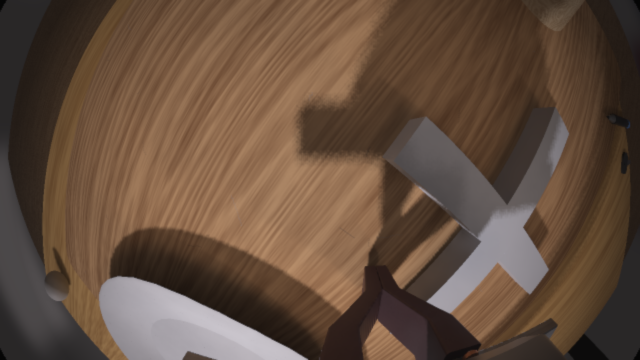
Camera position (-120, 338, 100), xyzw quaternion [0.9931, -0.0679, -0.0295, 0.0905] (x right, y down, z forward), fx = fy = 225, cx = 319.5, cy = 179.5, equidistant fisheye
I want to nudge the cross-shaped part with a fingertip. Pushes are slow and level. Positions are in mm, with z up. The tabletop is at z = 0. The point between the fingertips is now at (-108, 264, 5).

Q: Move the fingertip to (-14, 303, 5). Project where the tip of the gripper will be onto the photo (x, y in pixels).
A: (521, 185)

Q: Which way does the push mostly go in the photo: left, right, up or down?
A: right

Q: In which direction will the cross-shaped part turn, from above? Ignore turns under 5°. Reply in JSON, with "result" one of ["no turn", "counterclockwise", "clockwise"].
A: {"result": "clockwise"}
